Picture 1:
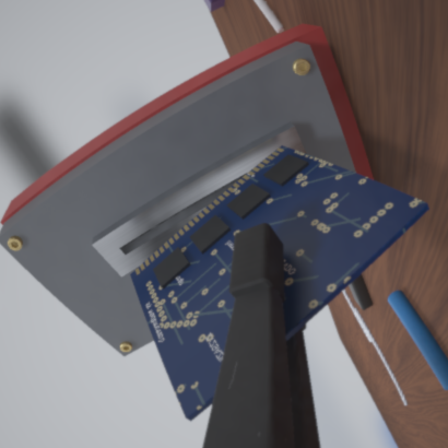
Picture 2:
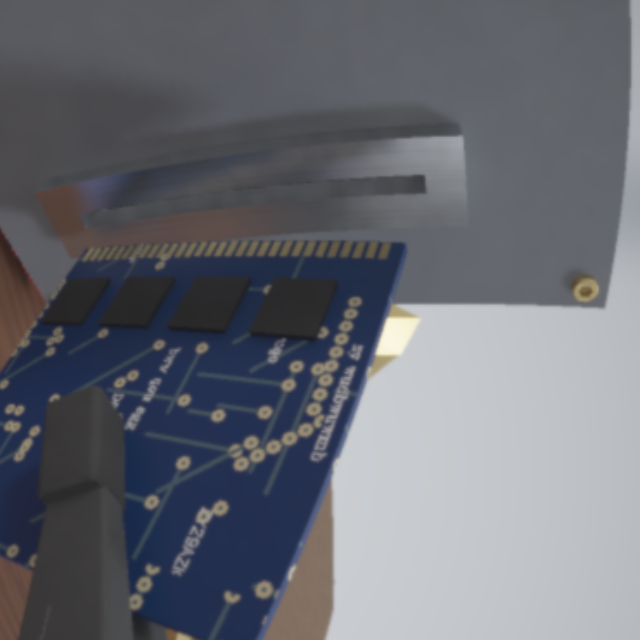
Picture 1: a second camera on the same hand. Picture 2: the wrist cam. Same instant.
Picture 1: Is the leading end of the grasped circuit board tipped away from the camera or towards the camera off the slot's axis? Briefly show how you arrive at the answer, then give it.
Leading end at [206, 209]
50 mm back along its center line: [284, 283]
If it were straight, that would be at [246, 322]
The difference has a component of 19.6 px towards the camera
At about 3.35 px/mm, that's 19.6 / 3.35 = 5.9 mm
Its back end leans asin(5.9 / 50) = 7° that way, so its leading end points away from the camera
Answer: away
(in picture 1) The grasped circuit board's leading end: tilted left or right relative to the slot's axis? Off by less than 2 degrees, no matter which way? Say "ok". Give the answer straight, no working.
left
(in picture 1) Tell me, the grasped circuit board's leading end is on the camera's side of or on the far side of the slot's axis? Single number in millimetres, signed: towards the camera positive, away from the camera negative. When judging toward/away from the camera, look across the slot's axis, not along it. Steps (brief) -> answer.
Picture 1: leading end at [206, 209], slot at [201, 204]
Picture 2: leading end at [224, 244], slot at [240, 197]
Let g be the gap along the axis, d the offset away from picture 1's camera, and s the offset to the right in picture 1
s ≈ 1.3 mm
In picture 1 it looks 2.1 mm out along the axis: 0.49 g + 0.87 d - 0.01 s = 2.1
In picture 2 it looks 8.4 mm out along the axis: 0.56 g - 0.8 d + 0.23 s = 8.4
Solving: g = 9.9 mm, d = -3.2 mm
Answer: 3.2
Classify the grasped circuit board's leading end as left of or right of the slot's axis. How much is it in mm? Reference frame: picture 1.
right, 1.3 mm
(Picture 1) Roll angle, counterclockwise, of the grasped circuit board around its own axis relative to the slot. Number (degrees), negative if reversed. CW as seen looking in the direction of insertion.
5
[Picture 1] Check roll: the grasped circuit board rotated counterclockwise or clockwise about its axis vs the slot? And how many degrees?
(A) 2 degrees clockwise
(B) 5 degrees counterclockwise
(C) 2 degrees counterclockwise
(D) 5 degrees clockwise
B
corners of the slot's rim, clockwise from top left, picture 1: [119, 248], [284, 152], [288, 161], [125, 255]
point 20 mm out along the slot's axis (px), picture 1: [211, 235]
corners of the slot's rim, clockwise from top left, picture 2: [78, 213], [424, 174], [426, 193], [85, 228]
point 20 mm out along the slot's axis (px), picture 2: [219, 266]
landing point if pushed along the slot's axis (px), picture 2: [234, 211]
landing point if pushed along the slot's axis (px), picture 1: [202, 195]
